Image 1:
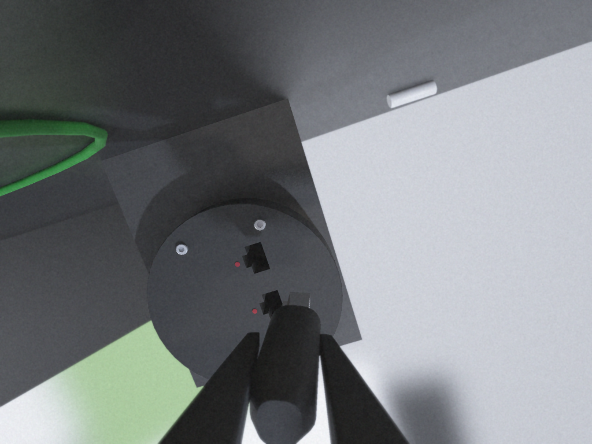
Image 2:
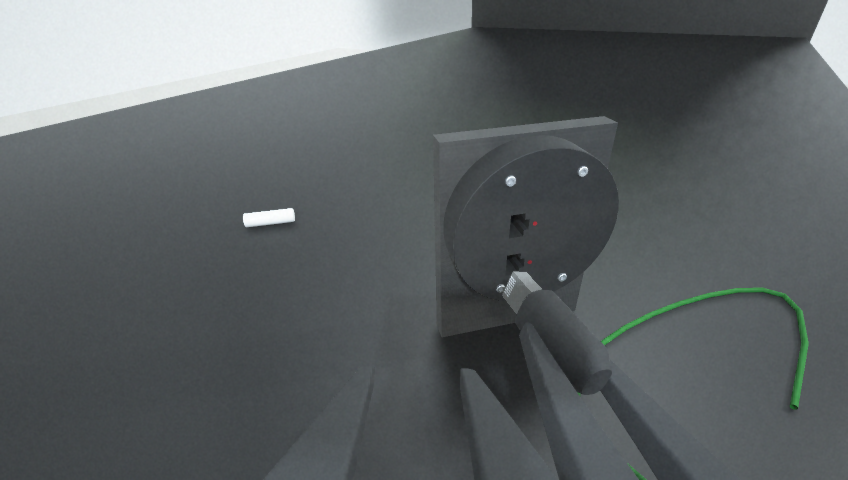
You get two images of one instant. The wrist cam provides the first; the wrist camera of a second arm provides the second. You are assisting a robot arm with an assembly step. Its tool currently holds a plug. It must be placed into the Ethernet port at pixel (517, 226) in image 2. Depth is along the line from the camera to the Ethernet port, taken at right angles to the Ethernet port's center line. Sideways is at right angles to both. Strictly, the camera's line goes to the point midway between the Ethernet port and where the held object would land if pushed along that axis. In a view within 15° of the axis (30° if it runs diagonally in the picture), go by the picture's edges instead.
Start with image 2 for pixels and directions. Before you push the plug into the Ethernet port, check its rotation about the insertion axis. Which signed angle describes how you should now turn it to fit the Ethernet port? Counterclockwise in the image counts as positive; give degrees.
+19.5°
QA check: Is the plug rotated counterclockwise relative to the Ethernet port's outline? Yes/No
No
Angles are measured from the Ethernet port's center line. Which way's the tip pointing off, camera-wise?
Toward the camera.
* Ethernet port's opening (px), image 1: x=274, y=305
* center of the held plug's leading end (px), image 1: x=299, y=308
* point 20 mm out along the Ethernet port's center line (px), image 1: x=271, y=328
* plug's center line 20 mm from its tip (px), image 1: x=293, y=341
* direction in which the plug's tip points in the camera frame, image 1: [0.09, -0.22, 0.97]
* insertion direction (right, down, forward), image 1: [0.00, -0.20, 0.98]
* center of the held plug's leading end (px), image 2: x=513, y=283
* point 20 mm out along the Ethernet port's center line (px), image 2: x=537, y=250
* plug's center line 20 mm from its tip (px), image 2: x=542, y=317
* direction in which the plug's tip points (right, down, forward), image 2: [-0.33, -0.51, 0.80]
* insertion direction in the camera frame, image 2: [-0.23, -0.52, 0.82]
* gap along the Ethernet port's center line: 28.0 mm
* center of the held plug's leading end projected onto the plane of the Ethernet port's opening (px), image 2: x=488, y=245
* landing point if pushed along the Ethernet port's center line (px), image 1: x=298, y=278
